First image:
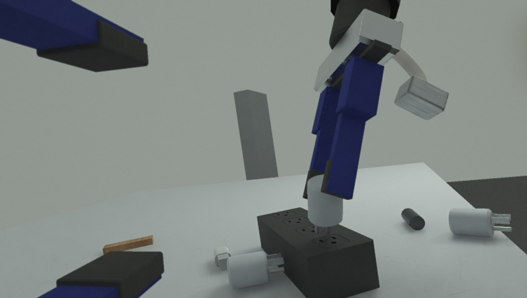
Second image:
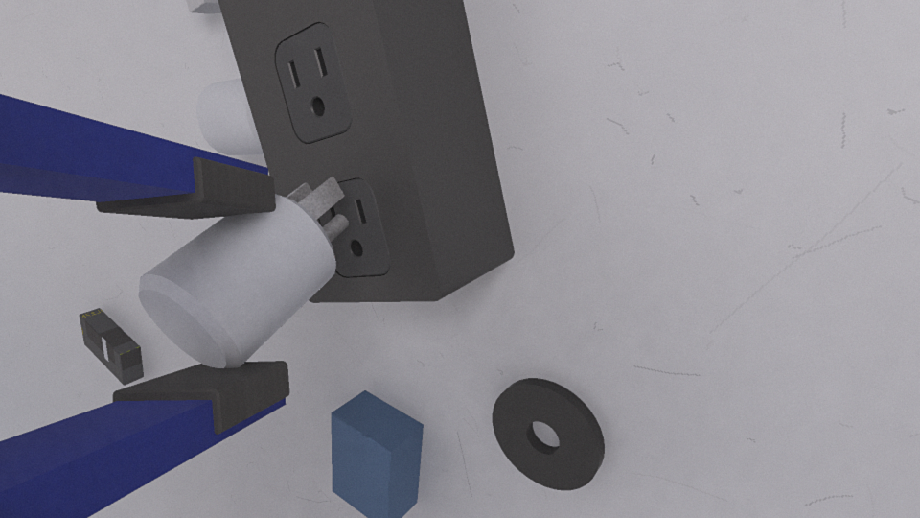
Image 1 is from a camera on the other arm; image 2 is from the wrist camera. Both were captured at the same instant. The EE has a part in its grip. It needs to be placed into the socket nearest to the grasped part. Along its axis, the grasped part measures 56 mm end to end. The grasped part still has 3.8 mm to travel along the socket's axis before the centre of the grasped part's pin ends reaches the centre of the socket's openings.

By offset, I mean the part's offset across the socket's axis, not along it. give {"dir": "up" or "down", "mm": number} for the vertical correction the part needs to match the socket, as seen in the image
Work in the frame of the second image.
{"dir": "down", "mm": 9.3}

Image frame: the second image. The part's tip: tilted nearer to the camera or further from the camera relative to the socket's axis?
Nearer

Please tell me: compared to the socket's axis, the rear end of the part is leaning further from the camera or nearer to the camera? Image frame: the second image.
Further

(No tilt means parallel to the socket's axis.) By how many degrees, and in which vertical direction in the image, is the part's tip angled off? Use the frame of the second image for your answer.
20° up

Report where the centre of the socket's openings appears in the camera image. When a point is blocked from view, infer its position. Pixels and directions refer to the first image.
[330, 240]

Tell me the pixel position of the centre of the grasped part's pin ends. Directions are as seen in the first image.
[325, 234]

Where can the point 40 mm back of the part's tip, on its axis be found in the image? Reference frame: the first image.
[325, 196]

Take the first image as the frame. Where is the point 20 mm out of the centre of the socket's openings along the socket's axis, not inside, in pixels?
[327, 219]

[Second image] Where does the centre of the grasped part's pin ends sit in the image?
[333, 203]

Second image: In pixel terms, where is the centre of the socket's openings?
[350, 230]

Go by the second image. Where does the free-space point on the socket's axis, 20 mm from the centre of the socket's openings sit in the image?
[298, 247]

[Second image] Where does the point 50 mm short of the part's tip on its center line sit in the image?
[202, 313]

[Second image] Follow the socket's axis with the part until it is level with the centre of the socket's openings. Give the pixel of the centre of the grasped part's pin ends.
[343, 200]

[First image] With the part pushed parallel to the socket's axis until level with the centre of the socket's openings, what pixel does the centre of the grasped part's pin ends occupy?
[325, 238]
